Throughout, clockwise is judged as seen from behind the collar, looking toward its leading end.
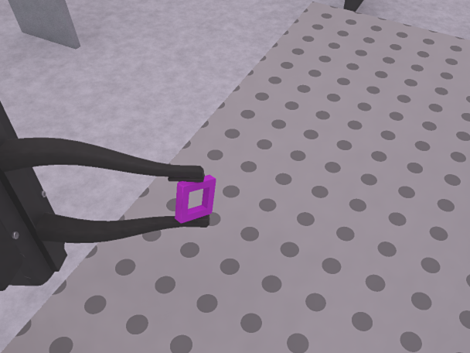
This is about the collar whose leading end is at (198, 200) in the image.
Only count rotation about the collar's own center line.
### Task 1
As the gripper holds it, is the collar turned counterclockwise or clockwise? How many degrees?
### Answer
counterclockwise, 15°

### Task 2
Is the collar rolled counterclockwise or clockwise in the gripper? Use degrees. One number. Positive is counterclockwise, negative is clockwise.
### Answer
+15
